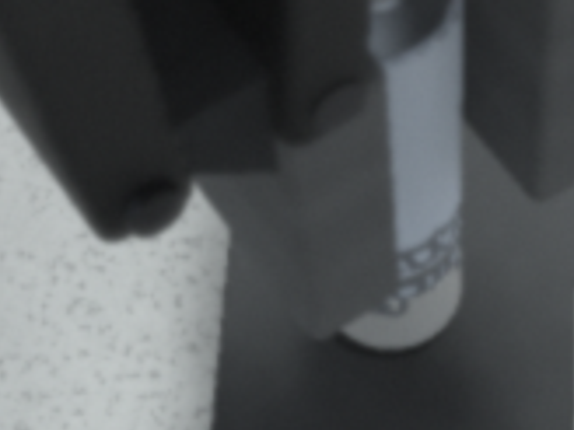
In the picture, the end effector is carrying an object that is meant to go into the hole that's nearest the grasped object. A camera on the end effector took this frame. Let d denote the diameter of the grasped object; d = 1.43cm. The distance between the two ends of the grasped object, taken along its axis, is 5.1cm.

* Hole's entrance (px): (385, 294)
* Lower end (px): (392, 289)
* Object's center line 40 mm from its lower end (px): (378, 66)
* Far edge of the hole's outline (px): (380, 231)
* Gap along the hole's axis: 0 mm
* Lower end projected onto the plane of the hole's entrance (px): (392, 290)
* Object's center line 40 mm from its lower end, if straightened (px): (376, 68)
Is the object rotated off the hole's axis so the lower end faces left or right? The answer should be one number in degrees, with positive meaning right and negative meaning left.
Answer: -0.2
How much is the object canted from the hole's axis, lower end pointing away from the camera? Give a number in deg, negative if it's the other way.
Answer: -0.3
